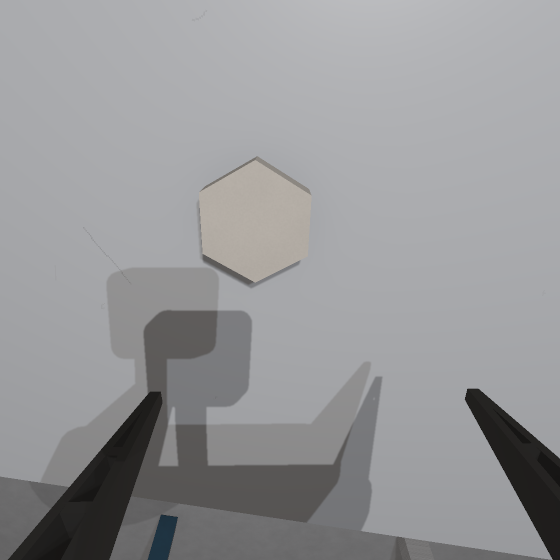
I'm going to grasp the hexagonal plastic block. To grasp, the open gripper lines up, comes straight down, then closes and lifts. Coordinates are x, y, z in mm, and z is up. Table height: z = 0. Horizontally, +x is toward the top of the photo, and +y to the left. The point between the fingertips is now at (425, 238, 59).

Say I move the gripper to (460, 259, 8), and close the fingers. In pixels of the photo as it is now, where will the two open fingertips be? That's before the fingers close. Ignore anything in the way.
(135, 241) and (373, 239)

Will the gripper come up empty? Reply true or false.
false

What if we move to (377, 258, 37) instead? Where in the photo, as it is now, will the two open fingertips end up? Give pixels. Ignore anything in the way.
(144, 448) and (371, 446)

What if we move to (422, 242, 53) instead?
(156, 390) and (443, 387)
